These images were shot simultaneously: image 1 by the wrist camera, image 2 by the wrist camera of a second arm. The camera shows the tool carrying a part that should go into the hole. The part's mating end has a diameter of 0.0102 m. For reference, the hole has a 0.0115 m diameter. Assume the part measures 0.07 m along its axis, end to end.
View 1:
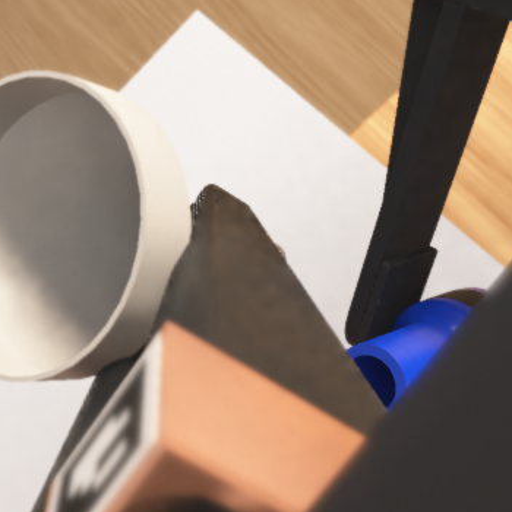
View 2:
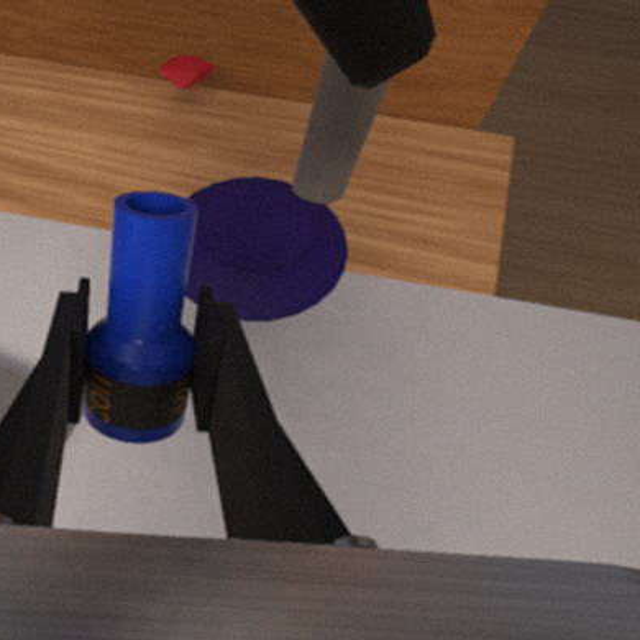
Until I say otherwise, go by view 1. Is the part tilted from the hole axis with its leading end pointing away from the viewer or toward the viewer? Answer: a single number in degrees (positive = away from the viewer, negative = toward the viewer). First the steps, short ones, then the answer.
Leading end at x=268, y=262
50 mm back along its center line: x=109, y=238
If it were straight, that would be at x=84, y=301
The difference has a component of 36.7 px toward the viewer
At about 4.61 px/mm, that's 36.7 / 4.61 = 8.0 mm
Its rear end leans asin(8.0 / 50) = 9° that way, so its leading end points away from the viewer
Final answer: +9

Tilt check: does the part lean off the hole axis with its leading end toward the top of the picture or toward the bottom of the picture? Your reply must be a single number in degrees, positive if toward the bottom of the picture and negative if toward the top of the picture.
+9

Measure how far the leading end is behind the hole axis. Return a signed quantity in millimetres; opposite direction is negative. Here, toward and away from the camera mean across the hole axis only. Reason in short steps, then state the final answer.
View 1: leading end at x=268, y=262, hole at x=368, y=384
View 2: leading end at x=317, y=189, hole at x=155, y=204
Let g be the gap along the axis, d the offset away from view 1's camera, and s the offset downward in view 1
s ≈ -28.3 mm
In view 1 it looks 7.8 mm out along the axis: 0.54 g + 0.84 d + 0.11 s = 7.8
In view 2 it looks 4.5 mm out along the axis: 0.95 g + 0.23 d + 0.22 s = 4.5
Solving: g = 9.6 mm, d = 6.8 mm
Final answer: +6.8

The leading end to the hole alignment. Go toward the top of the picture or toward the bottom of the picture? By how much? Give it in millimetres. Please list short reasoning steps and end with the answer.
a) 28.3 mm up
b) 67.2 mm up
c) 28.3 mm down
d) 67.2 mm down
Leading end at x=268, y=262, hole at x=368, y=384
Gap along the axis ≈ 9.7 mm
Pushed straight in, it lands at x=295, y=256
Its miss has a component of 143.3 px toward the top of the picture
Scale that way ≈ 5.06 px/mm
Offset = 143.3 / 5.06 = 28.3 mm
Final answer: c
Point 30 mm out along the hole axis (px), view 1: x=282, y=421
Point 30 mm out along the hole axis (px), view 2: x=175, y=17
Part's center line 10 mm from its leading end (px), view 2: x=338, y=126
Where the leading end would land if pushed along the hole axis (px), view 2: x=302, y=247

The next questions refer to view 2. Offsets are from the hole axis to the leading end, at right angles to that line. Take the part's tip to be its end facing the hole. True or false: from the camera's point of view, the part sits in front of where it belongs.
True
